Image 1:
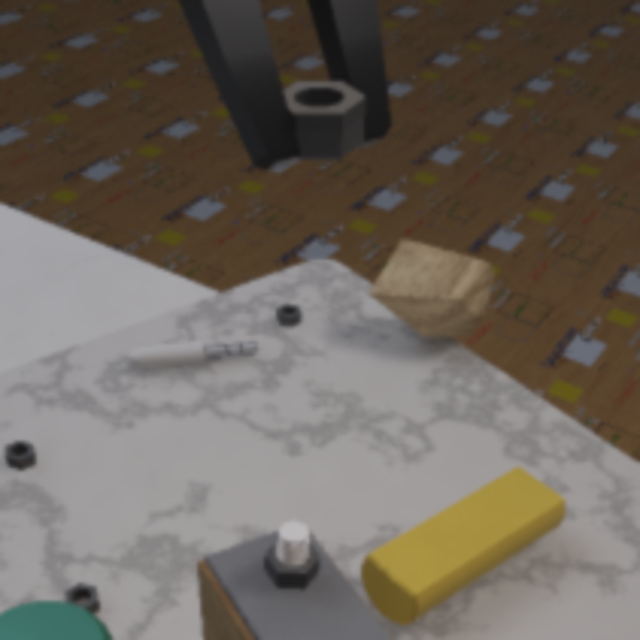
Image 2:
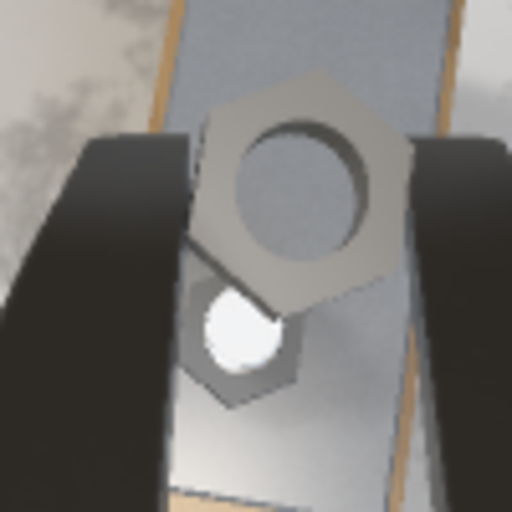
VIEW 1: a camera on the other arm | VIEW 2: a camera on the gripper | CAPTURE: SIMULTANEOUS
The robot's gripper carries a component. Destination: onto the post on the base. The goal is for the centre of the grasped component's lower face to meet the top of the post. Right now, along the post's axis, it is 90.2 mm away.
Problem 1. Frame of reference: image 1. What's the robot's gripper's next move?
Tilt the component's back end 3.5 deg right, pivoting on its leading end. Then slide it straight on.
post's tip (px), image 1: [294, 531]
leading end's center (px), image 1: [318, 143]
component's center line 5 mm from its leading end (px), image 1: [319, 109]
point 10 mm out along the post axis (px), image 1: [295, 502]
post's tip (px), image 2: [245, 325]
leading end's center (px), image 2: [291, 201]
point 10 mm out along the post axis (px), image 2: [248, 316]
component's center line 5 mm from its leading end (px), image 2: [299, 192]
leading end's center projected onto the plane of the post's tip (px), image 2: [244, 324]
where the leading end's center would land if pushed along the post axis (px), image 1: [294, 531]
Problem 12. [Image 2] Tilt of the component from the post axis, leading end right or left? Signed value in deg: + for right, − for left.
-2.8
